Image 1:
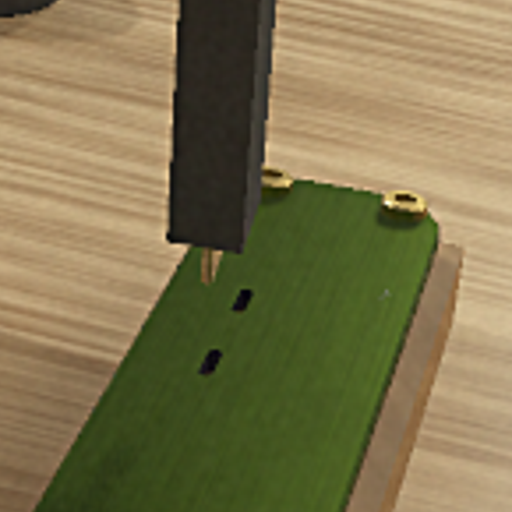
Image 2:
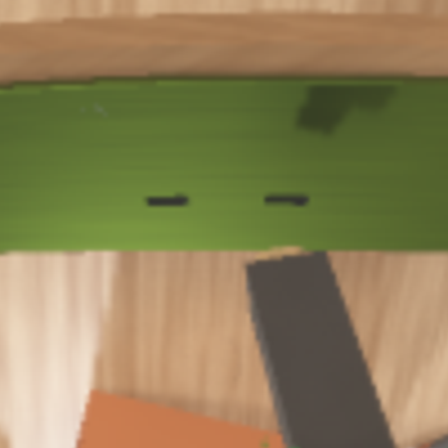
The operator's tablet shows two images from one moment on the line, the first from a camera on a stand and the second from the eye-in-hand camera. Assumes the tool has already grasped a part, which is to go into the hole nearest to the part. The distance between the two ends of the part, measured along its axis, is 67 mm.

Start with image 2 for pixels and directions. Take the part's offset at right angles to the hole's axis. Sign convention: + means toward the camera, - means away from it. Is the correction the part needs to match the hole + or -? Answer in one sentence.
The correction is +.
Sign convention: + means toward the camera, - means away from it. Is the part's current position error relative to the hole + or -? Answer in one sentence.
The error is -.
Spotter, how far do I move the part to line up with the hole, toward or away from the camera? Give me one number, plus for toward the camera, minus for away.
+1 mm
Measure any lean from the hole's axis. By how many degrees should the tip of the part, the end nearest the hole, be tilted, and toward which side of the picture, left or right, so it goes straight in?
14° to the right
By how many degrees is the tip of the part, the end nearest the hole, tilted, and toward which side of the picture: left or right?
14° to the left
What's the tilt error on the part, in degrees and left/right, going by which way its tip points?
14° left
